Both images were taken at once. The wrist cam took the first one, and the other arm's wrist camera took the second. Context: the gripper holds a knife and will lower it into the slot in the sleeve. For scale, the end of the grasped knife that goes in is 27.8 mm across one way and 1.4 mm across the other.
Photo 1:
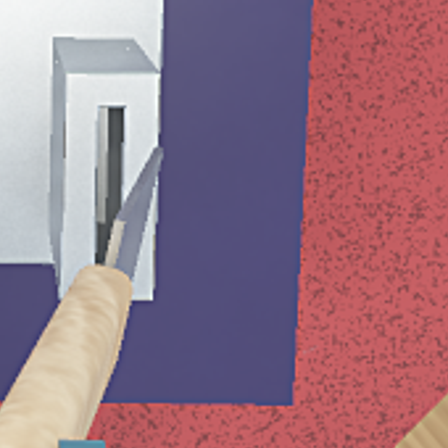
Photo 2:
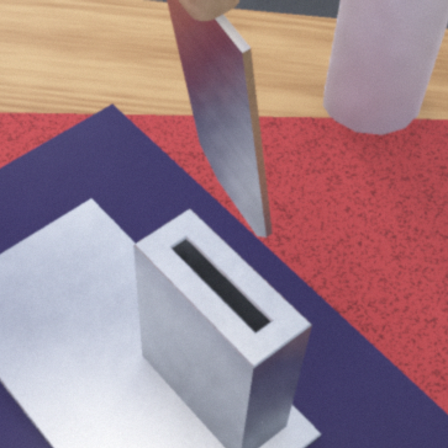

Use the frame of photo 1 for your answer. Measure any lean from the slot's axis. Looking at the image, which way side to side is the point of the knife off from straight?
Right

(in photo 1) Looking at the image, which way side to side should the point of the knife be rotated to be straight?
Left

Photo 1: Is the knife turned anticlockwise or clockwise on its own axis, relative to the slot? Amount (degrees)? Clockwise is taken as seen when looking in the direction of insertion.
Clockwise, 11°

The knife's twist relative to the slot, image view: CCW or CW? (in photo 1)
CW

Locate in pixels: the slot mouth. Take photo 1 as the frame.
(109, 187)

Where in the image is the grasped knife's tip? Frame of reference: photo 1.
(146, 213)

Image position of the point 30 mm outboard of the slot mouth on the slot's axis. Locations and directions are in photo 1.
(122, 223)

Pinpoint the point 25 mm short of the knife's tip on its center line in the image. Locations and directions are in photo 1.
(130, 247)

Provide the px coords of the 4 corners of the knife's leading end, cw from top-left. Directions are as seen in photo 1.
(155, 167), (159, 168), (137, 259), (133, 258)

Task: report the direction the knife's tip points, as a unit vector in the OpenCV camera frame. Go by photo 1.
[0.20, -0.17, 0.96]

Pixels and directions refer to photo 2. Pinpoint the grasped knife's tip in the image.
(238, 206)

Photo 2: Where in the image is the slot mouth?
(219, 282)

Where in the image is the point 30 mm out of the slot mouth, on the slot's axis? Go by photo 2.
(225, 203)

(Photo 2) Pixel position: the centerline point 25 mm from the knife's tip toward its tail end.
(226, 140)

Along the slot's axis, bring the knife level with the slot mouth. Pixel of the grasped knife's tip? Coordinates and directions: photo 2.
(232, 271)

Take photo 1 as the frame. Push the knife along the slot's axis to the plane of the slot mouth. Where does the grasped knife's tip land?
(133, 185)

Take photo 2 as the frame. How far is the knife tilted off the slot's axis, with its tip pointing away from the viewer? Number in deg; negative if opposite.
8

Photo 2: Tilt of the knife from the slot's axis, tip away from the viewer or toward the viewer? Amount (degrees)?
Away, 8°

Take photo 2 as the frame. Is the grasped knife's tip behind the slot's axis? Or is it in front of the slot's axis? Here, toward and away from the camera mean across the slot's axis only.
Behind

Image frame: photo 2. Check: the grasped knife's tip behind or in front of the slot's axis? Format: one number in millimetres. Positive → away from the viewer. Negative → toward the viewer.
3.7

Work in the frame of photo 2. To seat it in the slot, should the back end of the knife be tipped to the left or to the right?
right

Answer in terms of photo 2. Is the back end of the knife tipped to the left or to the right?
left
